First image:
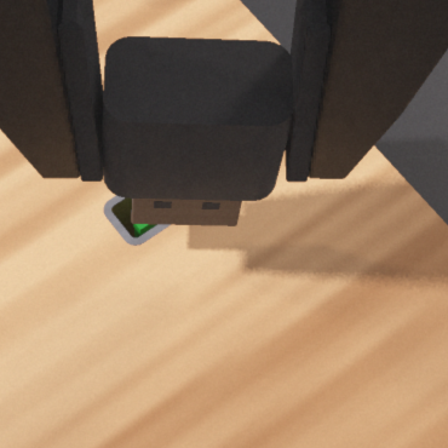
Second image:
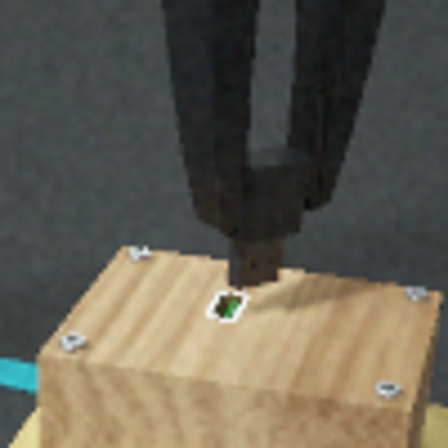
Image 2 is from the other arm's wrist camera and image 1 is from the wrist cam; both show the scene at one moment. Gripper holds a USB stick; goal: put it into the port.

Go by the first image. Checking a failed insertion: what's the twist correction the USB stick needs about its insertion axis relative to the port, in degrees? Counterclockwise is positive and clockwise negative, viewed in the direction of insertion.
37°
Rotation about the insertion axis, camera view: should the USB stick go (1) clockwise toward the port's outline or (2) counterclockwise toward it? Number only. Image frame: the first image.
2
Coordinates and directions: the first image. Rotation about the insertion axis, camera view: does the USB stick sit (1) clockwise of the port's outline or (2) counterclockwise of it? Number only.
1
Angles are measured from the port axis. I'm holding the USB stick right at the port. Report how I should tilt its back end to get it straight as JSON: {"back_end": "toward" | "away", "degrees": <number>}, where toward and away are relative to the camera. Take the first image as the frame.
{"back_end": "away", "degrees": 2}
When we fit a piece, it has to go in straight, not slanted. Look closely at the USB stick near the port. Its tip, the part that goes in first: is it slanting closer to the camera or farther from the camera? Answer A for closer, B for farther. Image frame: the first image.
B
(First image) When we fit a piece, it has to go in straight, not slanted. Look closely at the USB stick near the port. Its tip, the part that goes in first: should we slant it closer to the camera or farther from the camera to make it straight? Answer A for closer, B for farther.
A
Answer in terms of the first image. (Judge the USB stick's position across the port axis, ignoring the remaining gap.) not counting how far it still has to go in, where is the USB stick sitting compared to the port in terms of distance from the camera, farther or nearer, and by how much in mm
nearer, 5.0 mm
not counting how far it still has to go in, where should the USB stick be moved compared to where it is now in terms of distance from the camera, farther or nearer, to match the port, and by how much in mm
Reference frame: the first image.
farther, 5.0 mm
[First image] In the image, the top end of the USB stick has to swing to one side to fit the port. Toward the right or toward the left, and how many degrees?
Toward the left, 3°
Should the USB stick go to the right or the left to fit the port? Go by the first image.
It should go to the left.
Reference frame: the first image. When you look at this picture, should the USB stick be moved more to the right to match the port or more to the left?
left
